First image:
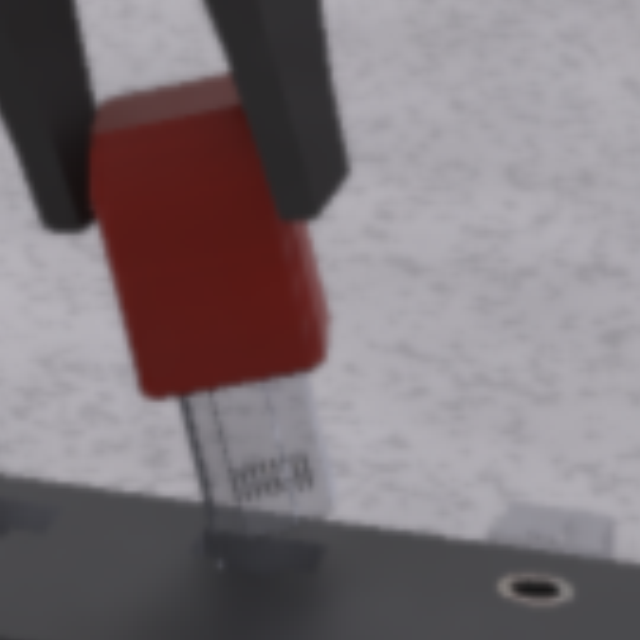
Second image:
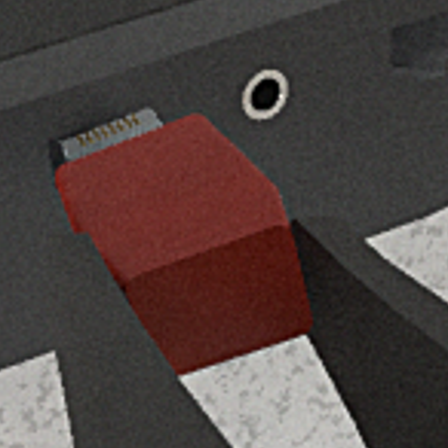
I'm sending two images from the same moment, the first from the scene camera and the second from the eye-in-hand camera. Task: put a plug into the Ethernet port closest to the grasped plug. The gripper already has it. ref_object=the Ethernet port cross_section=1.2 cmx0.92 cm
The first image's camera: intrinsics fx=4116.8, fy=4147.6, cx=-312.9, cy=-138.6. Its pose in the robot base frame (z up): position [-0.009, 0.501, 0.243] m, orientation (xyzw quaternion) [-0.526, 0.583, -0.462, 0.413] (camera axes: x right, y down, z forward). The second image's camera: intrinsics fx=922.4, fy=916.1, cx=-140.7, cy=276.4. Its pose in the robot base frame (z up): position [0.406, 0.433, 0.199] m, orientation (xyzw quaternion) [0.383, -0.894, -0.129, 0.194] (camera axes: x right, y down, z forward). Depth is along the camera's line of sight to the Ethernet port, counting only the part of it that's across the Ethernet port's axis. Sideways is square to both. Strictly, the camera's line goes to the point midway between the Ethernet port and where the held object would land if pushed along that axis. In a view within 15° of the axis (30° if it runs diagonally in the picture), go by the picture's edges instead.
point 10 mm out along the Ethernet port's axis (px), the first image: (262,448)
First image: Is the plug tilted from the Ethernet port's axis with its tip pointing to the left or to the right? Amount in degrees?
right, 15°
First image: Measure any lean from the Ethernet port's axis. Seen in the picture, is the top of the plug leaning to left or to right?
left
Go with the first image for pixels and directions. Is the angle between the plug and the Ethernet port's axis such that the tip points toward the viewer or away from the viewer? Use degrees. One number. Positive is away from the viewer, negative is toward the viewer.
-1
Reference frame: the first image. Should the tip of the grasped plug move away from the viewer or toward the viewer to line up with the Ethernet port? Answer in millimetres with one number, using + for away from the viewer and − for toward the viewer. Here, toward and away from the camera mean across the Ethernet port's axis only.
-1.0
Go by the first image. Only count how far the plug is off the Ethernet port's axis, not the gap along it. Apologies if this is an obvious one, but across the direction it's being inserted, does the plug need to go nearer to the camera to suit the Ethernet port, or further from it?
nearer
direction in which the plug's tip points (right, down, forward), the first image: [0.25, 0.95, 0.17]
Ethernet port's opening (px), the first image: (258,549)
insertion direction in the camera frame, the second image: [-0.25, -0.38, 0.89]
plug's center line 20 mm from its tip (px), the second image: (155,211)
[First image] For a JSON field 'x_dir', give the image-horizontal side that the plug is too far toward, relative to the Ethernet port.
right
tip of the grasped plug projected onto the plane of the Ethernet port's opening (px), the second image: (99,140)
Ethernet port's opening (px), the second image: (92,152)
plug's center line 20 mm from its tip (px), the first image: (225,311)
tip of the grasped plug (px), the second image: (111,147)
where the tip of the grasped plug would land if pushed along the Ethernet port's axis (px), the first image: (273,546)
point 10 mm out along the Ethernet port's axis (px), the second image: (131,173)
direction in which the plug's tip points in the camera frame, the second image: [0.00, -0.48, 0.88]
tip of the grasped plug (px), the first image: (274,513)
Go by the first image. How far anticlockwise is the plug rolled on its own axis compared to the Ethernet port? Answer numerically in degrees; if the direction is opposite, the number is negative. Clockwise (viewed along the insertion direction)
10
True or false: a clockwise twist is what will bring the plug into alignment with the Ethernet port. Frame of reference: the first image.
True
